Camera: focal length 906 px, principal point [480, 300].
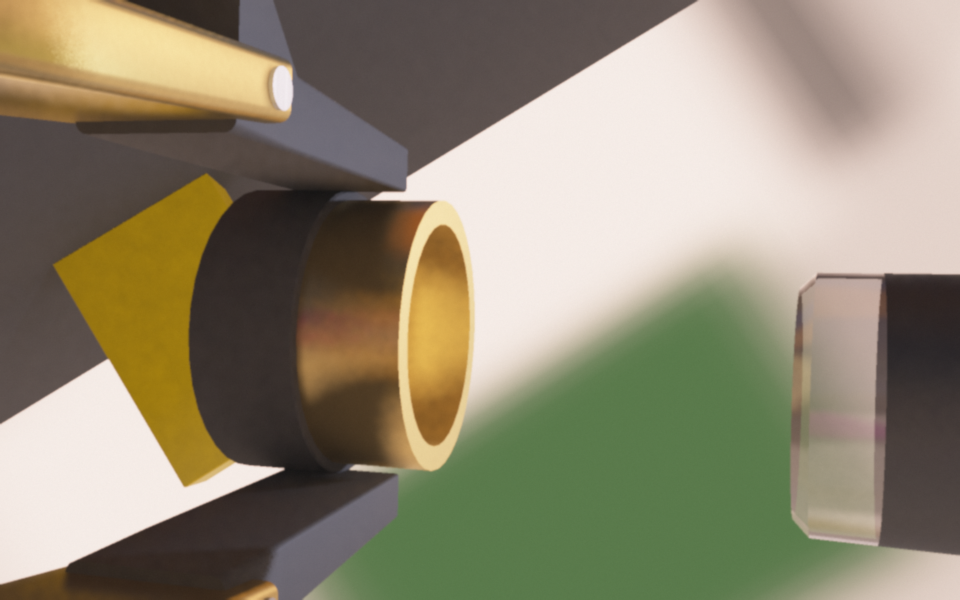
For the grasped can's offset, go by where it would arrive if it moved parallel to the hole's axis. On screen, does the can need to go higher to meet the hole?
Yes
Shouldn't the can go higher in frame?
Yes
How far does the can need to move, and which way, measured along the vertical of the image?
7 mm toward the top
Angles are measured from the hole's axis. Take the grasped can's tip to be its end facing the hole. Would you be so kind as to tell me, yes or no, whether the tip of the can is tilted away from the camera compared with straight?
Yes
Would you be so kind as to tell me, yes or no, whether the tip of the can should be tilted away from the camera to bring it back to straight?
No
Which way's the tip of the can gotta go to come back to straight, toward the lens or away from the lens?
Toward
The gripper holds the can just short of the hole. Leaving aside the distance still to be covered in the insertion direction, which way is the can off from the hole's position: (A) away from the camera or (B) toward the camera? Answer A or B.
B
